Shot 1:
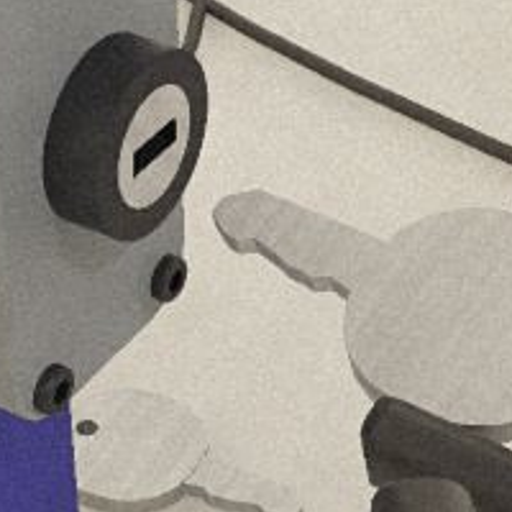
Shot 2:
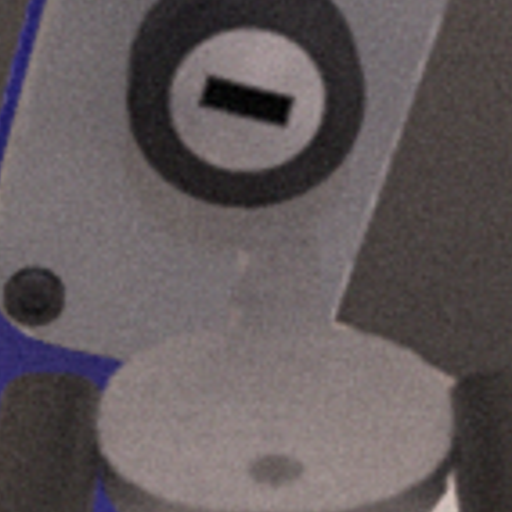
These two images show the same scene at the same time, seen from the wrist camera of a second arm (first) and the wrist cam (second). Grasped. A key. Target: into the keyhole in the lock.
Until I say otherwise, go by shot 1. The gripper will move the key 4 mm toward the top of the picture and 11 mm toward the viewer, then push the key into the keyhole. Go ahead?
Not yet. Tilt the key's tail end 3.0° toward the top of the picture, pivoting on its tip. Twist it 17.0° clockwise, as seen from its tail end. Then make that move, and push it straight in.
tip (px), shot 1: (219, 211)
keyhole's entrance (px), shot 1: (154, 146)
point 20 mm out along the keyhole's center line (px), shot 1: (318, 203)
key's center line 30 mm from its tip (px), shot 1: (458, 313)
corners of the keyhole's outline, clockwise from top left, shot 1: (132, 153), (175, 115), (176, 140), (133, 178)
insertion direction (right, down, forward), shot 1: [-0.83, -0.32, 0.46]
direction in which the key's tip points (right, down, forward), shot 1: [-0.80, -0.37, 0.48]
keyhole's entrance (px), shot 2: (247, 101)
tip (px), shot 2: (275, 236)
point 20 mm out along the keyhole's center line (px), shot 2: (258, 196)
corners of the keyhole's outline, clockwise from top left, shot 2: (207, 73), (296, 96), (286, 128), (197, 106)
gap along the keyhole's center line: 5 mm
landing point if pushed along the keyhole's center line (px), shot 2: (272, 215)
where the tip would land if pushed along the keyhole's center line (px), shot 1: (184, 198)
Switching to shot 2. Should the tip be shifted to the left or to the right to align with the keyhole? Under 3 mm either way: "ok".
ok
